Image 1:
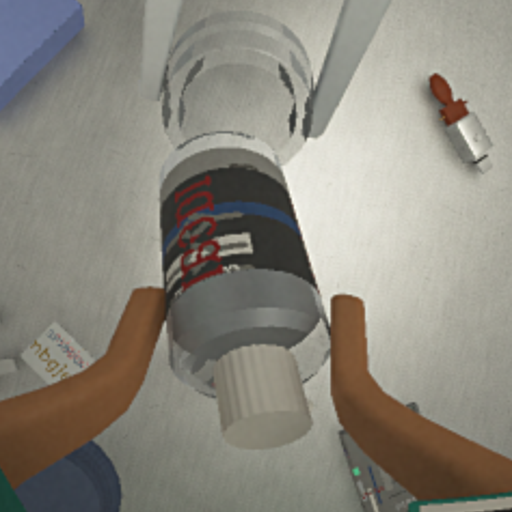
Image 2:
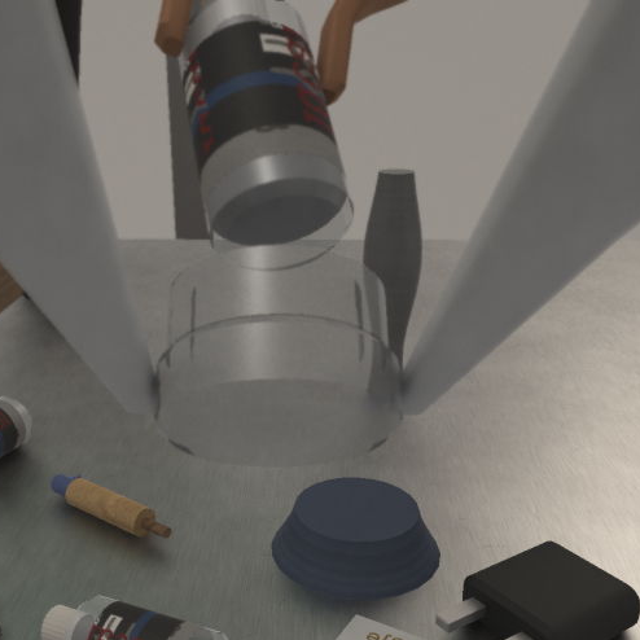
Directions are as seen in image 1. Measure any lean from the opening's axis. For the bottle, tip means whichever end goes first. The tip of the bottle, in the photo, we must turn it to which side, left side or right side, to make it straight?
right

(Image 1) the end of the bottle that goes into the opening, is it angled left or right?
left

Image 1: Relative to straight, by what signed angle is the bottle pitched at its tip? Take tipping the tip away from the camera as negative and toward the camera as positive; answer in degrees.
+6°

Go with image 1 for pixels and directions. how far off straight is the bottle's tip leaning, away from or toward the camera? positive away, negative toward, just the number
-6°

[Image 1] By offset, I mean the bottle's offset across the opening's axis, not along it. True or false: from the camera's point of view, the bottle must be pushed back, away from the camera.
False

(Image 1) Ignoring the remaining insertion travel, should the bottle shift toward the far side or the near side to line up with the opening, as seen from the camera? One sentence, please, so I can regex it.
It should shift toward the near side.

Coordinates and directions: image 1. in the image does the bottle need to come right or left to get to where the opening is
right

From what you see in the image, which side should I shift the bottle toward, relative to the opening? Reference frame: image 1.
The right

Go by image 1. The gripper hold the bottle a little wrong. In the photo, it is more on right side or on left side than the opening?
Left side
